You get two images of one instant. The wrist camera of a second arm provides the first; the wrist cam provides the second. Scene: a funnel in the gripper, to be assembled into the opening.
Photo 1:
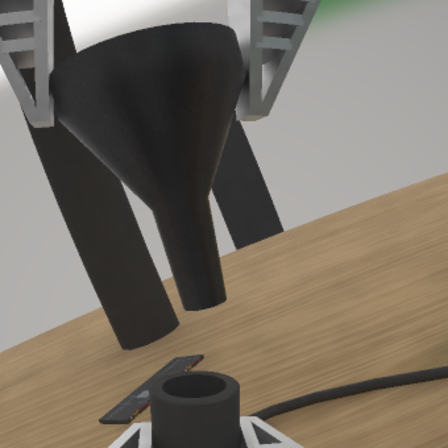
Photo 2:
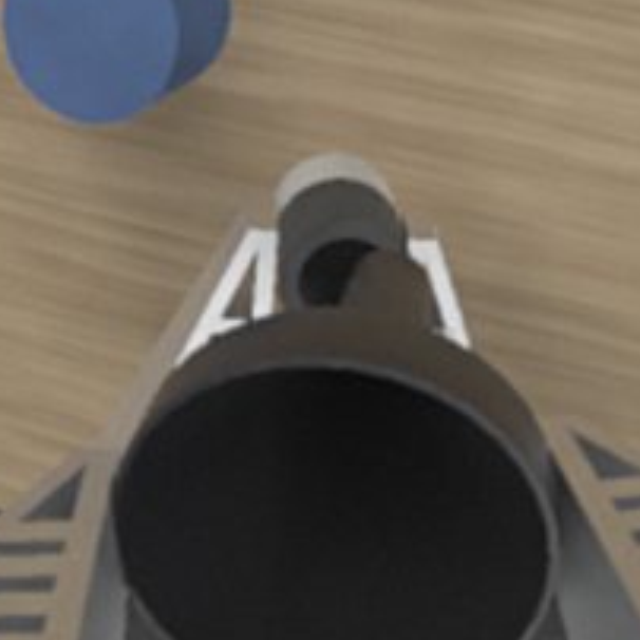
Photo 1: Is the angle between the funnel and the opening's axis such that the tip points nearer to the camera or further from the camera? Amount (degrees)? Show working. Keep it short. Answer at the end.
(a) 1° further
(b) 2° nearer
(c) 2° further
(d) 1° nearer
If it were straight, the funnel would be seen about 78° from end-on
It's seen about 76° from end-on
Its tail end leans 78 - 76 = 2° nearer to the camera, so its tip points further from the camera
Final answer: c
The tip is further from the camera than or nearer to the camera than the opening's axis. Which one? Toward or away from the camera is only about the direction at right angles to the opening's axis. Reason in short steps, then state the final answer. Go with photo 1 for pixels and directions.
Photo 1: tip at [205, 303], opening at [194, 385]
Photo 2: tip at [390, 284], opening at [346, 283]
Let g be the gap along the axis, d the offset away from photo 1's camera, and s the offset to the right in photo 1
s ≈ 3.3 mm
In photo 1 it looks 19.8 mm out along the axis: 0.93 g + 0.36 d - 0.01 s = 19.8
In photo 2 it looks 1.3 mm out along the axis: 0.43 g - 0.86 d + 0.29 s = 1.3
Solving: g = 18.0 mm, d = 8.6 mm
Final answer: Further
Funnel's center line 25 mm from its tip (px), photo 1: [180, 203]
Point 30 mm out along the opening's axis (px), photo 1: [189, 259]
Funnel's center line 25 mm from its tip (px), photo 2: [370, 372]
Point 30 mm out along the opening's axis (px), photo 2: [365, 377]
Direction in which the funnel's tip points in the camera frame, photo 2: [0.16, -0.41, 0.90]
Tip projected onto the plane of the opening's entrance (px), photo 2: [377, 235]
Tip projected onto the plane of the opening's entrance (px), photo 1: [207, 372]
